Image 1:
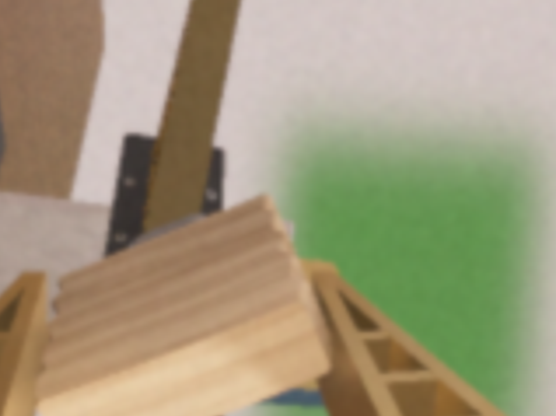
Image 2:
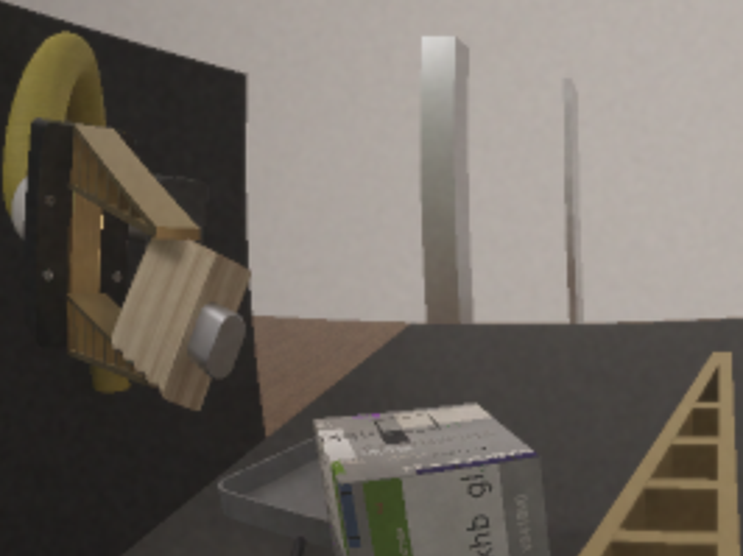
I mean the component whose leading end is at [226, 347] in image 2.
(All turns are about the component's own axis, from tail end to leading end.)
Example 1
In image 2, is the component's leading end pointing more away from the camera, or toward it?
Toward

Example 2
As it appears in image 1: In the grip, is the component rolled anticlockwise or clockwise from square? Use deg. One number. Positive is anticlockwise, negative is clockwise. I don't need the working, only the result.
24
